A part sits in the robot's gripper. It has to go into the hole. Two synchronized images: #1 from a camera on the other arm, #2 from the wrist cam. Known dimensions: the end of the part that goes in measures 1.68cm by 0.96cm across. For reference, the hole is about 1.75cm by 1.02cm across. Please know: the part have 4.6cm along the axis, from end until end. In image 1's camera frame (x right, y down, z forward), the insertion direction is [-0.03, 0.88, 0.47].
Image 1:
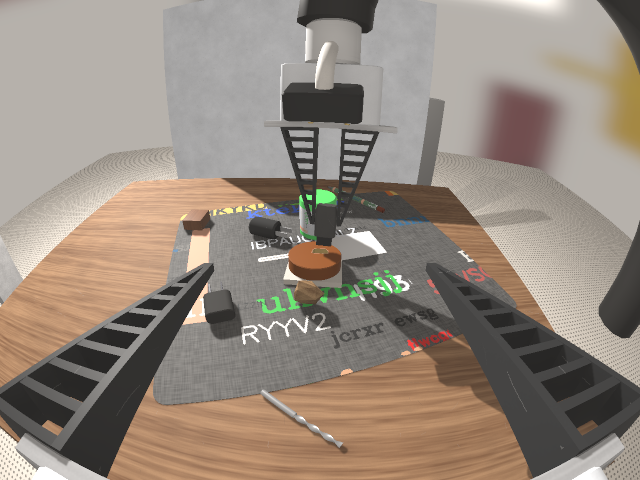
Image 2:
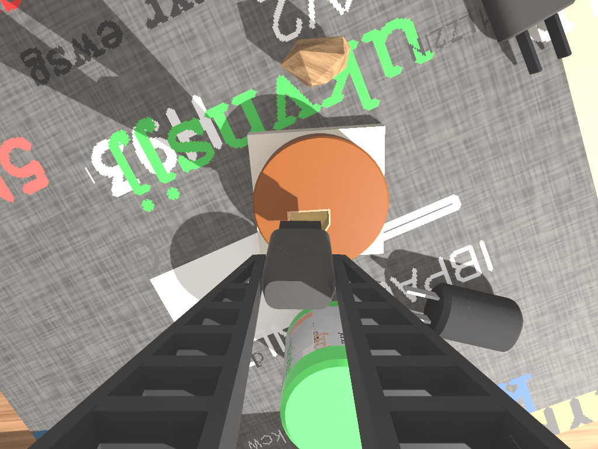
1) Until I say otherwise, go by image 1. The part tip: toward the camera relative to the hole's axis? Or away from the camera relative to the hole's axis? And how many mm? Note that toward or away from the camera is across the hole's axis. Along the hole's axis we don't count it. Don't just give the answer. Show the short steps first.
Image 1: leading end at (324, 244), hole at (320, 251)
Image 2: leading end at (300, 230), hole at (309, 222)
Let g be the gap along the axis, d the offset away from image 1's camera, and s the offset to the right in image 1
s ≈ 3.9 mm
In image 1 it looks 7.8 mm out along the axis: 0.86 g + 0.5 d = 7.8
In image 2 it looks 3.1 mm out along the axis: 0.32 g + 0.95 d + 0.01 s = 3.1
Solving: g = 8.9 mm, d = 0.2 mm
So: away, 0.2 mm
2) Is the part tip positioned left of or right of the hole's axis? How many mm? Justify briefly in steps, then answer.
Leading end at (324, 244), hole at (320, 251)
Gap along the axis ≈ 8.9 mm
Pushed straight in, it lands at (323, 251)
Its miss has a component of 3.5 px right
Scale that way ≈ 0.88 px/mm
Offset = 3.5 / 0.88 = 4.0 mm
So: right, 4.0 mm
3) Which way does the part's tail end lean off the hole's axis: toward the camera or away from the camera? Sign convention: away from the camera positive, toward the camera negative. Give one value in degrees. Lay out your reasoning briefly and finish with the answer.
If it were straight, the part would be seen about 61° from end-on
It's seen about 67° from end-on
Its tail end leans 67 - 61 = 6° away from the camera, so its leading end points toward the camera
So: 6
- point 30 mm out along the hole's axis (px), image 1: (321, 227)
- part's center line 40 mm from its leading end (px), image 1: (326, 210)
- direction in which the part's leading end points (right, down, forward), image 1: [-0.06, 0.92, 0.38]
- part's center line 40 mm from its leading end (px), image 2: (298, 284)
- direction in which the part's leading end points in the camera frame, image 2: [0.02, -0.41, 0.91]
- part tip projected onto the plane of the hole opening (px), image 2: (300, 224)
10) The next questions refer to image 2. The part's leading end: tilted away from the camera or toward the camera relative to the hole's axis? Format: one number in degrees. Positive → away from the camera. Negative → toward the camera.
-5
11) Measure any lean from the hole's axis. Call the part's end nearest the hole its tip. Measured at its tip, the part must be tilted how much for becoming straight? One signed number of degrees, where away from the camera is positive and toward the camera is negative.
+5°
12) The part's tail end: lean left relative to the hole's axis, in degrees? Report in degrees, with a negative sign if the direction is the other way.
1
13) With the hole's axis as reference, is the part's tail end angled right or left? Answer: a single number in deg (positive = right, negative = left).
-1
